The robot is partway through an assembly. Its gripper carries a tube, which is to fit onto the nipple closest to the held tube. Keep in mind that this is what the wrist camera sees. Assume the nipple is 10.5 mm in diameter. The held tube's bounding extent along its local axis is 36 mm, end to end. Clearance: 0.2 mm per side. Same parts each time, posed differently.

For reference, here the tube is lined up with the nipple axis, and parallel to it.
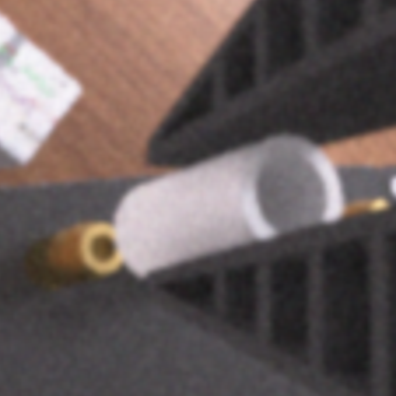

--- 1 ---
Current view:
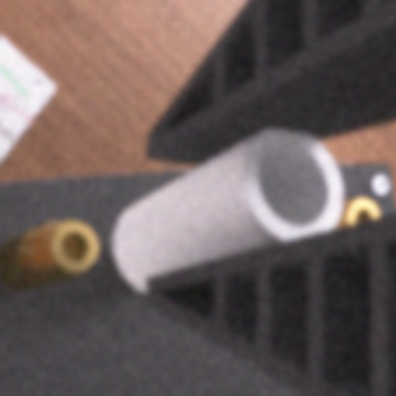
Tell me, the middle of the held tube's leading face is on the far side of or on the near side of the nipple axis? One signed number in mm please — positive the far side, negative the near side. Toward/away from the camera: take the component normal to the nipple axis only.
5.2
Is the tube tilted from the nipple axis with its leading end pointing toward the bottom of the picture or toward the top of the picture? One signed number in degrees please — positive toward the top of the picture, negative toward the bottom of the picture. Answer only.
-6
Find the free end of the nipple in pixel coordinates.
(75, 246)

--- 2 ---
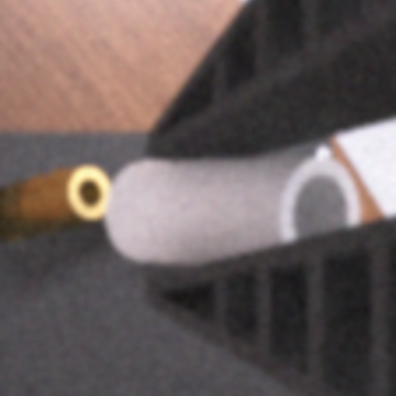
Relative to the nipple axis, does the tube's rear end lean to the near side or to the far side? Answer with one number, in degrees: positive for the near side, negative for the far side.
3
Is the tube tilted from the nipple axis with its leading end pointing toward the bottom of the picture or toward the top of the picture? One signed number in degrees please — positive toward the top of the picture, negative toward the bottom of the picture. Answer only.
8
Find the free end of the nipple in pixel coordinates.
(90, 192)
